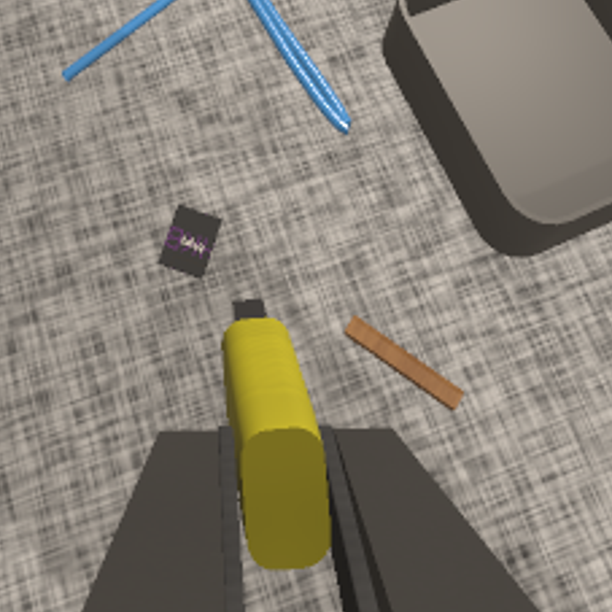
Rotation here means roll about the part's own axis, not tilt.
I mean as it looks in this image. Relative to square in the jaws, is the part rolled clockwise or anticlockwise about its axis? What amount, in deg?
3° anticlockwise
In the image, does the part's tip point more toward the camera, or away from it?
away
